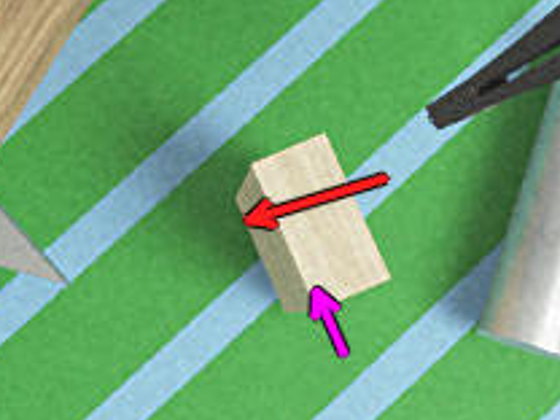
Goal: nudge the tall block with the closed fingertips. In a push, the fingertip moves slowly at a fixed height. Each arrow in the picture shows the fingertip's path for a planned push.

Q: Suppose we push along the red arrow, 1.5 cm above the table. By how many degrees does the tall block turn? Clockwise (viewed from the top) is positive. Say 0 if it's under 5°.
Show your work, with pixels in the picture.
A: The push goes from (384, 178) to (249, 219).
In the picture, it goes mostly left.
The center of mass is at (302, 233). Projected to the push's height, it's at (293, 239).
The push's line passes above the center of mass.
Pushing left, above the center of mass, turns it counterclockwise.
Answer: -53
